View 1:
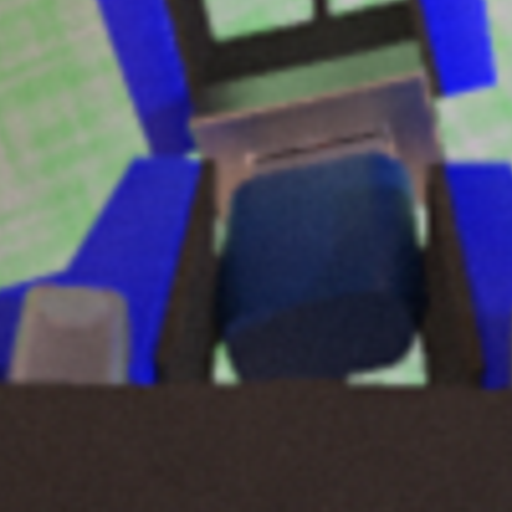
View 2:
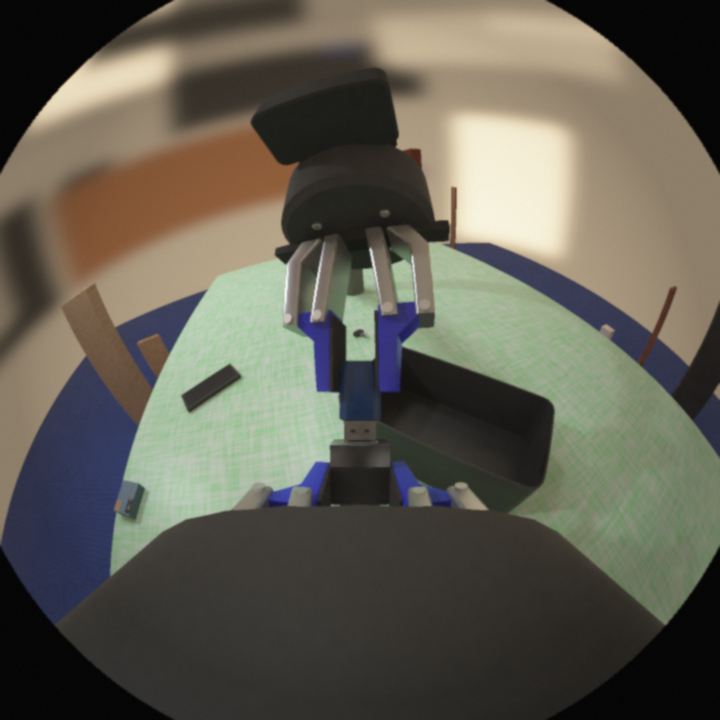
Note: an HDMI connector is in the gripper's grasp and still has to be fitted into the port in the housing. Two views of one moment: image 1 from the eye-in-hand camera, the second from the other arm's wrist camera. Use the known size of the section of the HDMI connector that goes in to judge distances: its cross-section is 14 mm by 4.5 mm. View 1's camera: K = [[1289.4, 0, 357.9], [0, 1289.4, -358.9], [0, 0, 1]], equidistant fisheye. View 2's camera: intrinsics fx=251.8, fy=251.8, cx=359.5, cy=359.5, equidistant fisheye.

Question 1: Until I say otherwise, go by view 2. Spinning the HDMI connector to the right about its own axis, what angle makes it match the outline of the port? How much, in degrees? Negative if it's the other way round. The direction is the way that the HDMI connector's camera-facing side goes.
0
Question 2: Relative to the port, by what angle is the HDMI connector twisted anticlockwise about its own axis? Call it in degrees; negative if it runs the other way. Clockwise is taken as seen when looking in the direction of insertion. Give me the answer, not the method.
0
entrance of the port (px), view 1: (323, 164)
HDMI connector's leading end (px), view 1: (323, 167)
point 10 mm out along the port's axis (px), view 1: (322, 205)
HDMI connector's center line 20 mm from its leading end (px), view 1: (320, 256)
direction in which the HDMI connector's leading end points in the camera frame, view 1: [-0.02, -0.02, 1.00]
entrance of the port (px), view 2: (360, 441)
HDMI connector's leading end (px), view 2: (359, 439)
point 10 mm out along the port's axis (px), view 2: (360, 419)
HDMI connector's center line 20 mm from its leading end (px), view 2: (360, 395)
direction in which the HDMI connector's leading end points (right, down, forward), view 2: [0.00, 0.99, -0.17]
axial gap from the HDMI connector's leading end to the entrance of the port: 0.0008 m
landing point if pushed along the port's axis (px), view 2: (359, 441)
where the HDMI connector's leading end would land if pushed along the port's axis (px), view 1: (323, 164)
